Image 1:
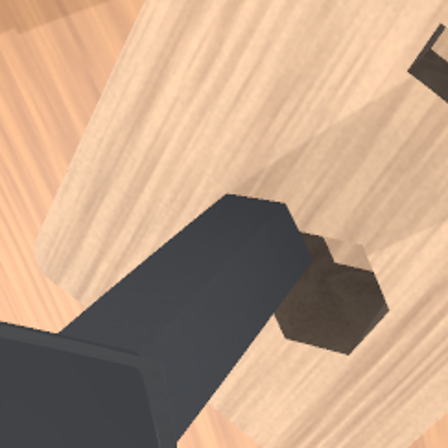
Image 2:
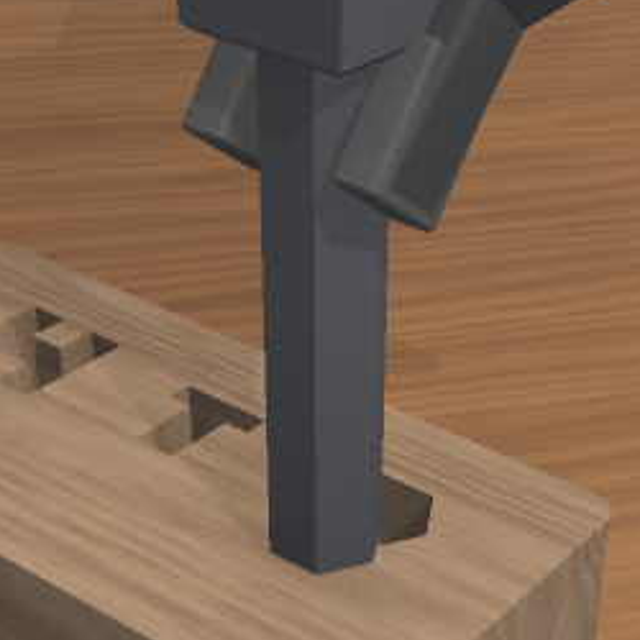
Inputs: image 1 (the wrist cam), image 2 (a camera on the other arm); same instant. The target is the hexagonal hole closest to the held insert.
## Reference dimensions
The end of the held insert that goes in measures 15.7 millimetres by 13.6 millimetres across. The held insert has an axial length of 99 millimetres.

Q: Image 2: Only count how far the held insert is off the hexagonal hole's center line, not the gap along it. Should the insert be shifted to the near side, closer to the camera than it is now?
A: No
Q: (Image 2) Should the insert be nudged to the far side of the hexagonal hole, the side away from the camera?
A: Yes
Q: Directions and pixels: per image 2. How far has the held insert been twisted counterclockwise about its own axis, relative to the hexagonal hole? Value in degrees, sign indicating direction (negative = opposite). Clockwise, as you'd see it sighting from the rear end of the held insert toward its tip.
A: 0
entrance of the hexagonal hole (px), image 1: (322,293)
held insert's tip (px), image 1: (254,247)
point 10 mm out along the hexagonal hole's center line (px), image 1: (302,325)
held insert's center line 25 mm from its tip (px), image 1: (178,328)
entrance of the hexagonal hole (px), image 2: (373,510)
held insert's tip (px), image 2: (326,539)
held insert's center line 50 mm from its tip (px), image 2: (325,190)
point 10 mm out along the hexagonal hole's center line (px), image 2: (374,449)
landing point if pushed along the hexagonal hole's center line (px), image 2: (326,546)
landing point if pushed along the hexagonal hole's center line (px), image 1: (257,244)
